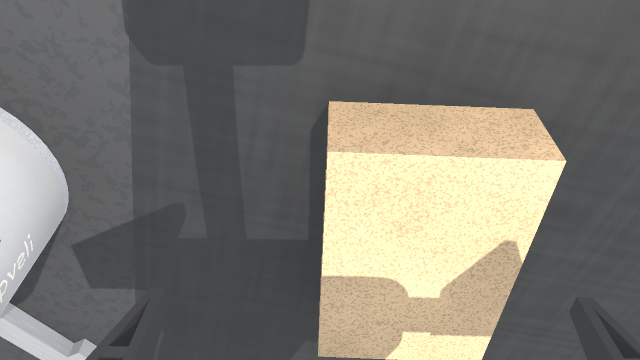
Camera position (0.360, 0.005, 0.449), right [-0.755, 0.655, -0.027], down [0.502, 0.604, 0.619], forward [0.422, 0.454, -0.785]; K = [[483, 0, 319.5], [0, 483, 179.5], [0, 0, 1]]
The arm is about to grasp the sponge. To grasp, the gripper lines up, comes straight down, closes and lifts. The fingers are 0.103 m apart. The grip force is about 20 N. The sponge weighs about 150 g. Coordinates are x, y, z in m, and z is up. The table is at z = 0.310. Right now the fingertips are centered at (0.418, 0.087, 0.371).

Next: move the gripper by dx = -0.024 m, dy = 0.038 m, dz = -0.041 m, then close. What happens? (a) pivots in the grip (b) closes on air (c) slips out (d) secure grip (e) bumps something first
e

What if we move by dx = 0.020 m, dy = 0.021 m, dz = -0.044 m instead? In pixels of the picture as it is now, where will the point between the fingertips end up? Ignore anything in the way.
(352, 251)

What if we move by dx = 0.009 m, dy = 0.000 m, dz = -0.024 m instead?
(341, 245)
